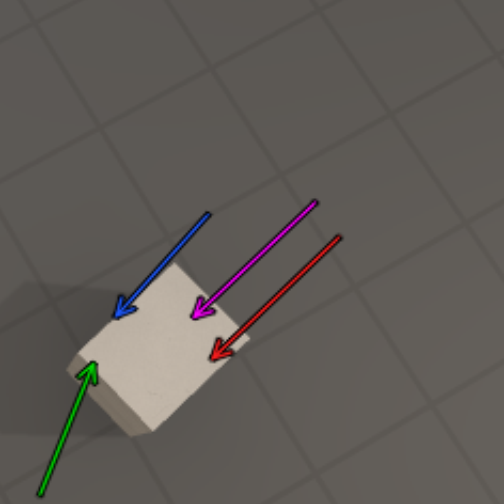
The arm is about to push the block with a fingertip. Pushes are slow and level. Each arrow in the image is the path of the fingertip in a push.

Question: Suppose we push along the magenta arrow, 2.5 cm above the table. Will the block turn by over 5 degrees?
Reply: No
